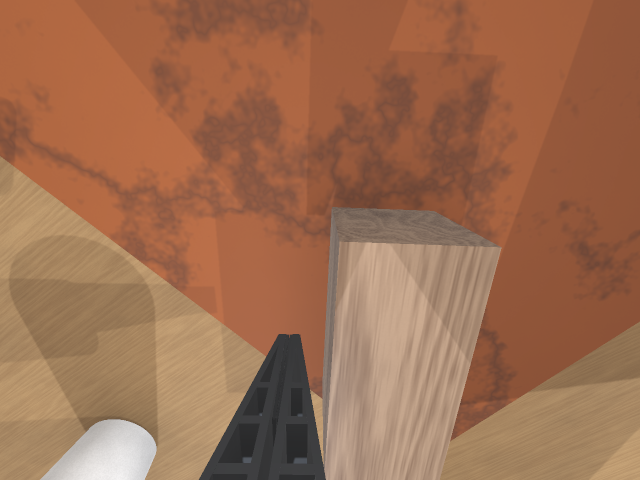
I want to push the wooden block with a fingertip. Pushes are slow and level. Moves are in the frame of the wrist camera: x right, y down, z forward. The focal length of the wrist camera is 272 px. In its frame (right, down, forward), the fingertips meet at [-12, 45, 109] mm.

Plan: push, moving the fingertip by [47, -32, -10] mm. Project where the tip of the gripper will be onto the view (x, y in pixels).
[415, 274]

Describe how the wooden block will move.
It slides, and turns clockwise by about 30° (seen from above).
